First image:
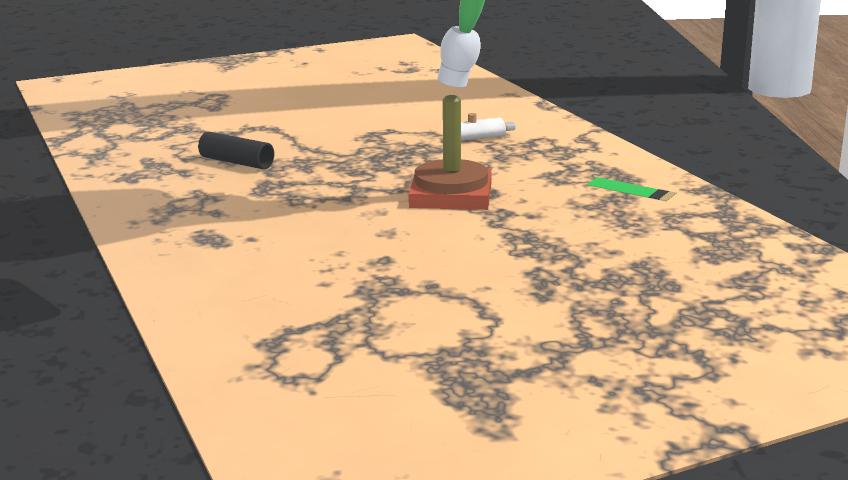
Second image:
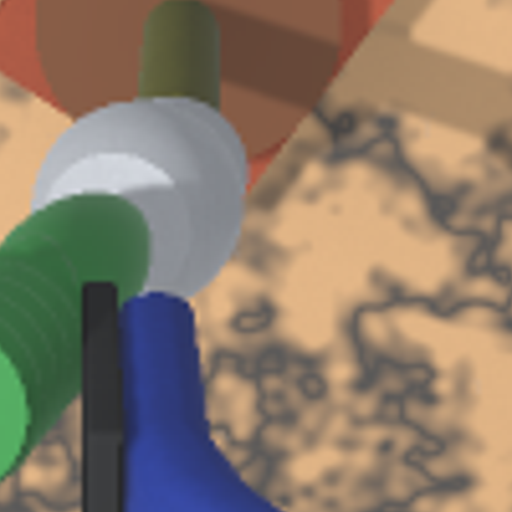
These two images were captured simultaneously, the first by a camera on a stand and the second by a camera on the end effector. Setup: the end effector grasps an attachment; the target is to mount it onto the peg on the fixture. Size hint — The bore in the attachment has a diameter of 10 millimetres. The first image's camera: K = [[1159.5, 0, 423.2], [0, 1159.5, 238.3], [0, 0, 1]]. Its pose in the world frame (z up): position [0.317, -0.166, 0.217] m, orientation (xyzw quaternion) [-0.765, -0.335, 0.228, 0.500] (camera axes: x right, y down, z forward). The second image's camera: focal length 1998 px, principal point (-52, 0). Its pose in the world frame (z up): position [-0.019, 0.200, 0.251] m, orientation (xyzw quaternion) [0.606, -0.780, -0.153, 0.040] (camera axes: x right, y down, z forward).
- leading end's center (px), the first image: (451, 81)
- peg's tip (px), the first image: (451, 96)
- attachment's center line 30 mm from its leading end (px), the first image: (466, 24)
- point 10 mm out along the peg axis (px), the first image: (451, 77)
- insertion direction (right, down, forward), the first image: [0.01, 0.92, 0.40]
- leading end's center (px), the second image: (174, 168)
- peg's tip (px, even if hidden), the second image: (177, 141)
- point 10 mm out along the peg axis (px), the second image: (175, 177)
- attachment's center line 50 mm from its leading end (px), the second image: (48, 295)
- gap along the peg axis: 7.7 mm
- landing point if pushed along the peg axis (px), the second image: (175, 141)
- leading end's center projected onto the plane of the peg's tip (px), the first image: (452, 96)

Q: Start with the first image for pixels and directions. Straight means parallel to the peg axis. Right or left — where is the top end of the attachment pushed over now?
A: It is pushed over to the right.

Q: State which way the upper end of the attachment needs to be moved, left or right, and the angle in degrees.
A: Left, 14 degrees

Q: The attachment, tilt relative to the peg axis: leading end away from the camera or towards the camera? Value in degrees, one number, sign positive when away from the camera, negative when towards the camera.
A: 3

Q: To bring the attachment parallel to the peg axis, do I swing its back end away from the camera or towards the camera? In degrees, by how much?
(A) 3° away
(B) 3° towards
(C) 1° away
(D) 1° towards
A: A

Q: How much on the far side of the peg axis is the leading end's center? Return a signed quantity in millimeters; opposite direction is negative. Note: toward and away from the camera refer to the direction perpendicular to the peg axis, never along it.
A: 0.1
